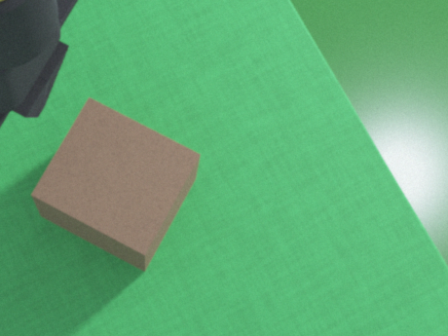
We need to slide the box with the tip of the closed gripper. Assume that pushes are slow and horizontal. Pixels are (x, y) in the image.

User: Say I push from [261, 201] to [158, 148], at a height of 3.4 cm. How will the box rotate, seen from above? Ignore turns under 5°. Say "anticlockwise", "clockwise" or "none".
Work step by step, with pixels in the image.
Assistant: In the image, it goes mostly left.
The center of mass is at [117, 186].
The push's line passes above the center of mass.
Pushing left, above the center of mass, turns it counterclockwise.
Answer: anticlockwise
